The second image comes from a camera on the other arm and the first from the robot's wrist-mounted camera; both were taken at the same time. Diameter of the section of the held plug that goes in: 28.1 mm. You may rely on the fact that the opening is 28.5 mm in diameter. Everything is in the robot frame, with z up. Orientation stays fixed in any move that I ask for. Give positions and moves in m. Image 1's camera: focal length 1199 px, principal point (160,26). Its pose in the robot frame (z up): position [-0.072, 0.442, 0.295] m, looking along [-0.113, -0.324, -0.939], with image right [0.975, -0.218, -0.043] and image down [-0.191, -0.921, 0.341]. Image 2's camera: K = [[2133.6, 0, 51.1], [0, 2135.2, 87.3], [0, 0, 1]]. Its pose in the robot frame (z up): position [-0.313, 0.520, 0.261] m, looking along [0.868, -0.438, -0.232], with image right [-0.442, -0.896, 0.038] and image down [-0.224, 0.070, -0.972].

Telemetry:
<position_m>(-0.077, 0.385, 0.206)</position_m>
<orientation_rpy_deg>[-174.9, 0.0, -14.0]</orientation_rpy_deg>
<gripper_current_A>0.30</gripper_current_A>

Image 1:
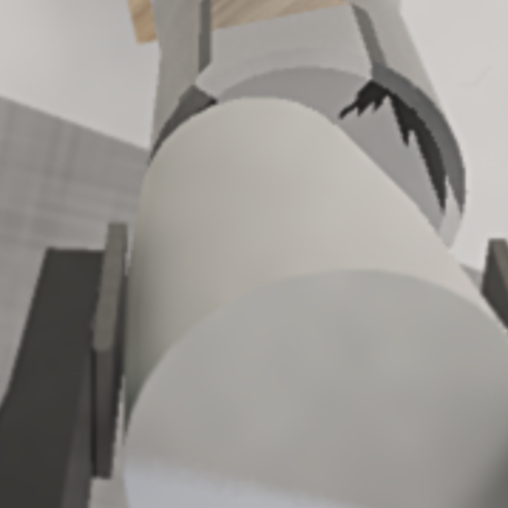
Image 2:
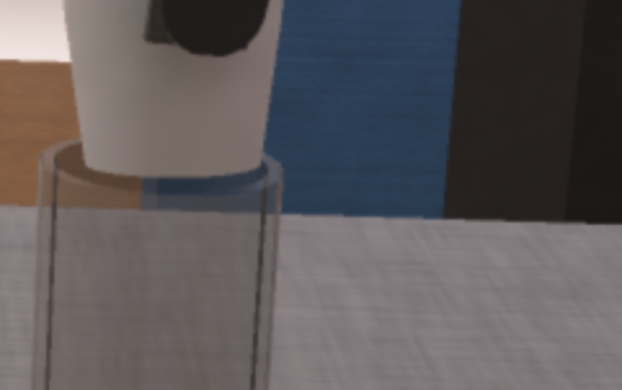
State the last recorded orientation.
[-174.9, 0.0, -14.0]

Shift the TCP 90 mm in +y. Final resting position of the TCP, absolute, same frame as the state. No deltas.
(-0.077, 0.475, 0.206)
